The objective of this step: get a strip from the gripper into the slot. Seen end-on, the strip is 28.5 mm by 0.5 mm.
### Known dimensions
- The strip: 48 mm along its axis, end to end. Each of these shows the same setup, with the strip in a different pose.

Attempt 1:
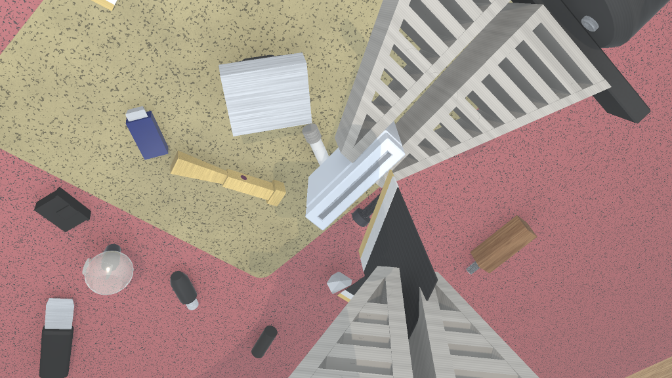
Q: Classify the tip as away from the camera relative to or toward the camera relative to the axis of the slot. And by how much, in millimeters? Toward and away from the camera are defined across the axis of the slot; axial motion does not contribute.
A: Away, 5.5 mm
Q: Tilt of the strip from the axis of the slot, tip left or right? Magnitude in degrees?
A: Left, 4.7°
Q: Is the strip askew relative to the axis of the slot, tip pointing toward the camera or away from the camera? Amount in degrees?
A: Toward, 2.7°
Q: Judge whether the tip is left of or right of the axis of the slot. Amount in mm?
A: Right, 5.0 mm
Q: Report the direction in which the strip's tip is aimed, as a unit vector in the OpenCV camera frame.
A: [-0.10, -0.49, 0.87]

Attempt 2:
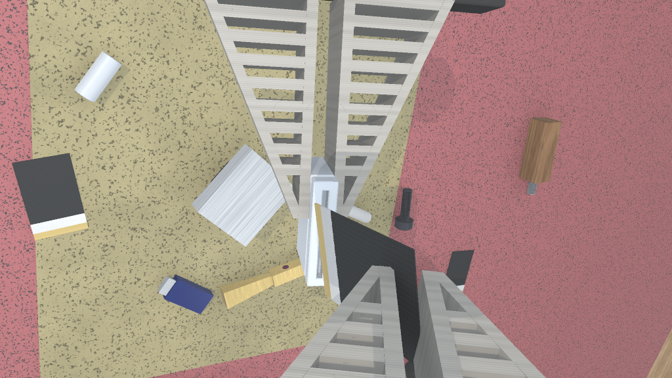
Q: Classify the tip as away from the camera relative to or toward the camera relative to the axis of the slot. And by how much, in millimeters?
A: Toward, 1.0 mm
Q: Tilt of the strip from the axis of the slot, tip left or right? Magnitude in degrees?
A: Left, 17.9°
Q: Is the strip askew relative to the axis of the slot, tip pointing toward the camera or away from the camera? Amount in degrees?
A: Away, 2.0°
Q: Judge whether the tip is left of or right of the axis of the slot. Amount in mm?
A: Left, 2.0 mm
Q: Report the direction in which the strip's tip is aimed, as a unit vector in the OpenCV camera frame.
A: [-0.46, -0.18, 0.87]
